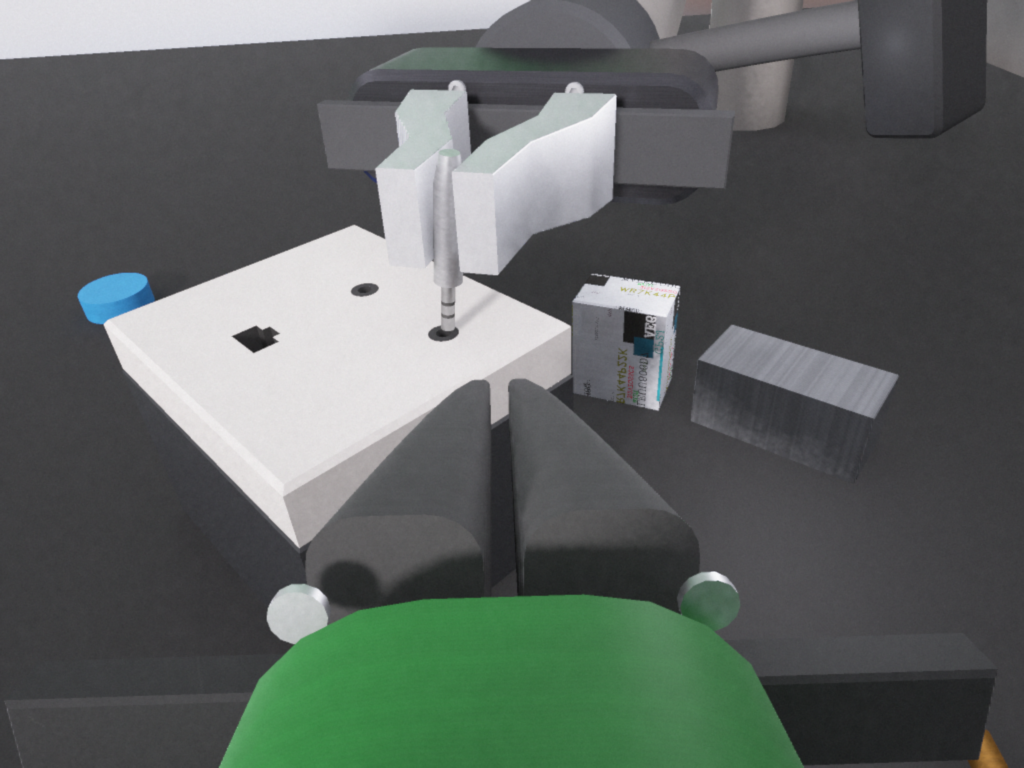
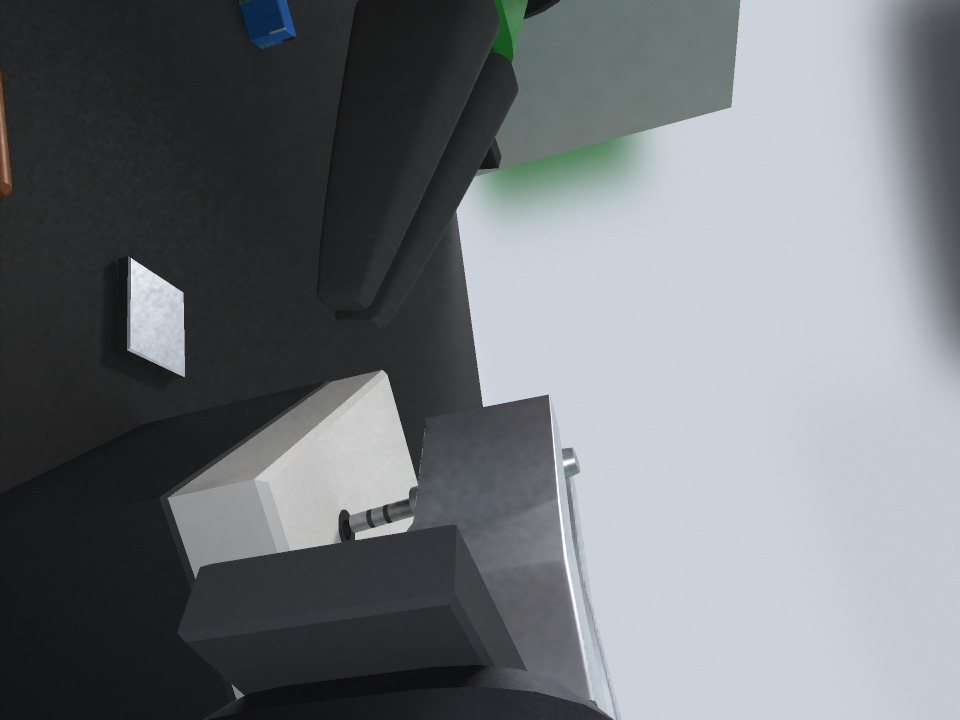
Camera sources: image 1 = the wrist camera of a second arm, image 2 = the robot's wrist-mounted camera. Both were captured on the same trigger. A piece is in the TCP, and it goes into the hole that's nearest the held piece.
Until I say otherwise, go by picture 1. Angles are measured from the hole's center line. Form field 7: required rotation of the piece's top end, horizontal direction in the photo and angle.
Left, 6.0°
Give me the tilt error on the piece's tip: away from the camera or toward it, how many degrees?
Away from the camera, 2.6°
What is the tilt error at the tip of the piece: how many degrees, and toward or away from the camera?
2.6° away from the camera
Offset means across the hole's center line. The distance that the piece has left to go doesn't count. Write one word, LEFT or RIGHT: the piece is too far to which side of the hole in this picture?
RIGHT
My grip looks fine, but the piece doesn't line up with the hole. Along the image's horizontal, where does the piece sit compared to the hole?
To the right of it.
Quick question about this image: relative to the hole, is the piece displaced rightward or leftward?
It's displaced rightward.
